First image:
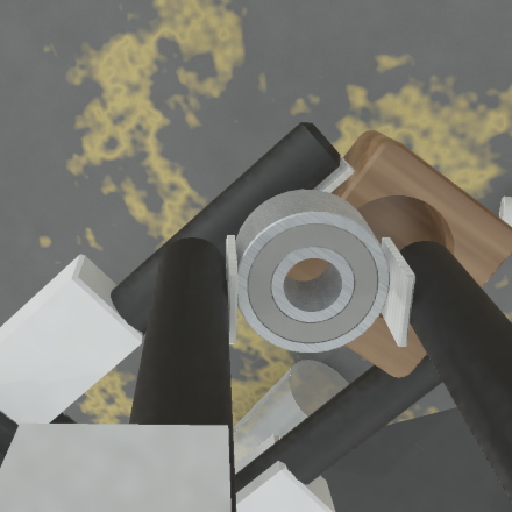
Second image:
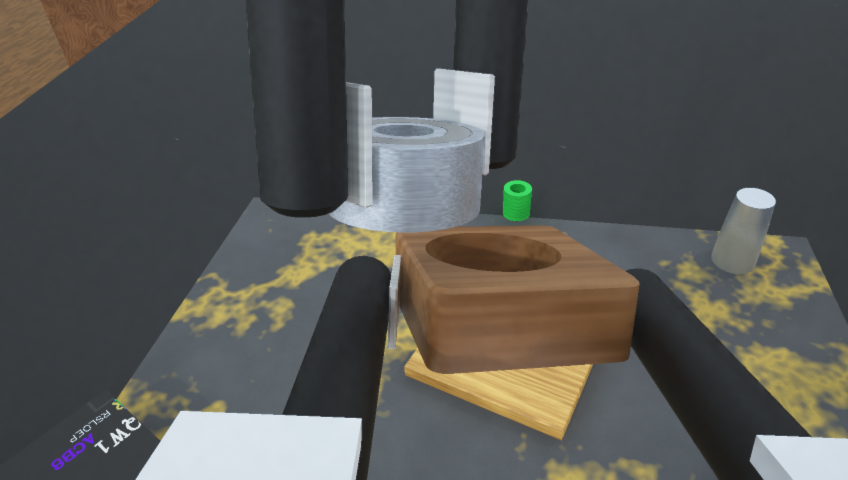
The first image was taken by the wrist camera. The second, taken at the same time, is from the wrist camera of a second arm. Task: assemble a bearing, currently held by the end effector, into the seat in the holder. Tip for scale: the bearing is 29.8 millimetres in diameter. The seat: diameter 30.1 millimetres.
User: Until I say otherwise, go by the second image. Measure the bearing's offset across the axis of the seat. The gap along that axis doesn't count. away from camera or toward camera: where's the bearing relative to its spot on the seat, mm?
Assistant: toward camera, 14.9 mm
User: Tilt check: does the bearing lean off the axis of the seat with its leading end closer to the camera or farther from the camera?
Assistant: Farther
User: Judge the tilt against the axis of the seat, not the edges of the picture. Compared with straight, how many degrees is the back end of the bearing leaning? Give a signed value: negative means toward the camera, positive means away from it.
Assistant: -5°
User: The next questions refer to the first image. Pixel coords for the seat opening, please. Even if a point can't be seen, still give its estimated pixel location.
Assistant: (391, 258)
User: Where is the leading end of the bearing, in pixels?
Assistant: (303, 256)
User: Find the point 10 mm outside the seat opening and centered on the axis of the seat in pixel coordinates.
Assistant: (406, 272)
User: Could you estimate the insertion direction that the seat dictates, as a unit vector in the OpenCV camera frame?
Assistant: [-0.08, -0.28, 0.96]
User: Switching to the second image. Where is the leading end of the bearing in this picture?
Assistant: (403, 206)
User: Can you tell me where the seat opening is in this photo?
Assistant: (492, 250)
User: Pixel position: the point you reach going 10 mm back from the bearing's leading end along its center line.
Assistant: (403, 155)
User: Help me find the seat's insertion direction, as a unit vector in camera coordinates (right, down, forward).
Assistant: [-0.04, 0.96, 0.26]
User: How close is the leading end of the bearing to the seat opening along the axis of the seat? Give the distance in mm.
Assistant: 12.4 mm
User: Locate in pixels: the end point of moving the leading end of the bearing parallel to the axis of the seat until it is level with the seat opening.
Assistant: (401, 266)
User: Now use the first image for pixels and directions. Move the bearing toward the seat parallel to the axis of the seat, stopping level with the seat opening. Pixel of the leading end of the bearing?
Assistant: (292, 239)
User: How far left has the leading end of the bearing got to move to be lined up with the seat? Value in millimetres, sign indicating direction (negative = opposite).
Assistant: -23.6
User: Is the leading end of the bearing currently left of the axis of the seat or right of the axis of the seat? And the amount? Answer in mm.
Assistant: 23.6 mm left
